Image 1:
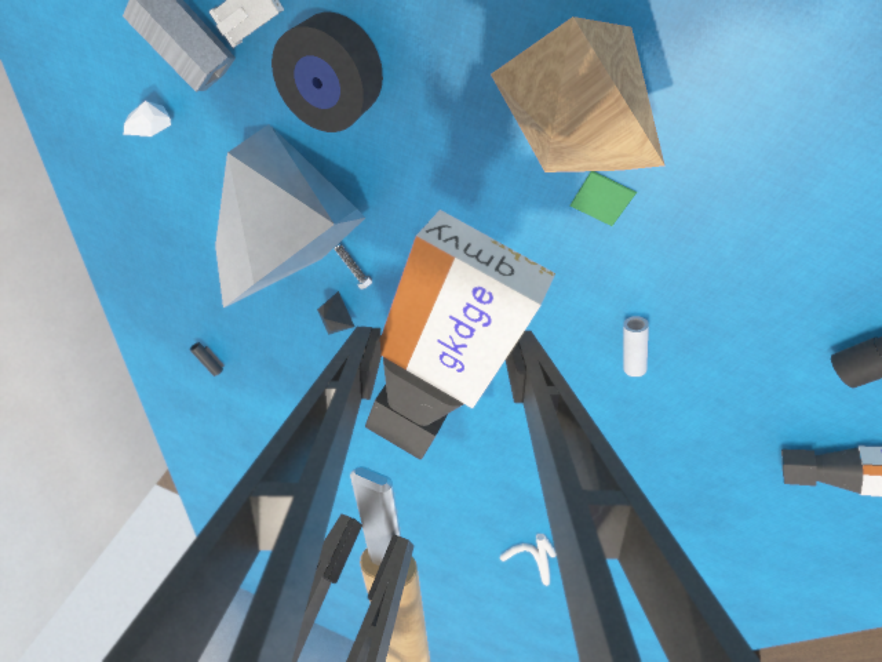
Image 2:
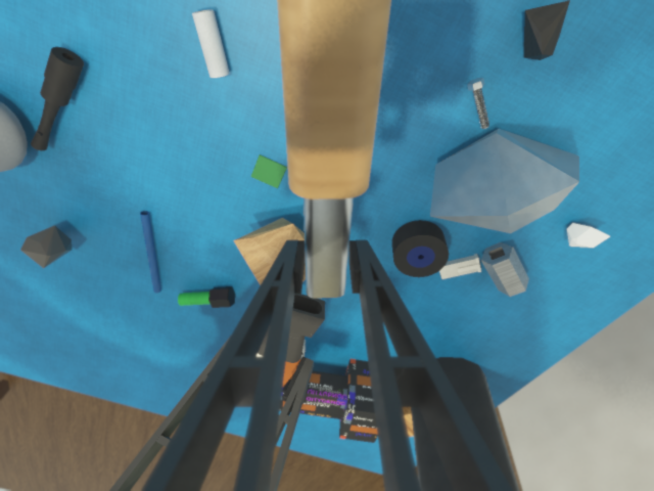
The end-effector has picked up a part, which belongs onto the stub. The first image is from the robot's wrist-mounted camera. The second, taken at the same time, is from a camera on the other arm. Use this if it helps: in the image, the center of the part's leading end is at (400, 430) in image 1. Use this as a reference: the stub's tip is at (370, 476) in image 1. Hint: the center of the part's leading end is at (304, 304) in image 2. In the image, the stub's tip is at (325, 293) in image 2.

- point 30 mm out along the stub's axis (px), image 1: (356, 405)
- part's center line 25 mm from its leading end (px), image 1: (424, 381)
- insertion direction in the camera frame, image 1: [0.04, 0.80, 0.60]
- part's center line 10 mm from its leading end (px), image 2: (296, 317)
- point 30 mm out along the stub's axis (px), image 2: (324, 335)
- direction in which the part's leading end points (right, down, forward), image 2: [0.41, -0.66, -0.63]
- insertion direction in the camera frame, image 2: [0.02, -0.69, -0.72]
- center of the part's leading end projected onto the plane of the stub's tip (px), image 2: (303, 278)
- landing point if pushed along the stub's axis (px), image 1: (405, 467)

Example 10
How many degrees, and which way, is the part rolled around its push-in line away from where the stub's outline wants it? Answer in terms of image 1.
4° counterclockwise.

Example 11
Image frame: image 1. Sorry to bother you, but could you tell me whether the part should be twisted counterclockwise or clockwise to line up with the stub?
Clockwise

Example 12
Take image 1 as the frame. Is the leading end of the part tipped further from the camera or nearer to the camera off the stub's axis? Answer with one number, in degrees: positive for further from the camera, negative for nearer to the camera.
16

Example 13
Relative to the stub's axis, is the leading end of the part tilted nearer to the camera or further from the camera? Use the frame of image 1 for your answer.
further

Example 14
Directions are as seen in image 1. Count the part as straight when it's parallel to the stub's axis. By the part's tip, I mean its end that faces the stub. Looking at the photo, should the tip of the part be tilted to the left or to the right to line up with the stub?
To the right.

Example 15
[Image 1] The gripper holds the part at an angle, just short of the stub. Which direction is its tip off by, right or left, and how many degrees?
Left, 17 degrees

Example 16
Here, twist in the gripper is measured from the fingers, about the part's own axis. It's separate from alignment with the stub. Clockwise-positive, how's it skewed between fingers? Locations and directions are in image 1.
+23°

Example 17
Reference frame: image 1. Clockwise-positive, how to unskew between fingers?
-23°
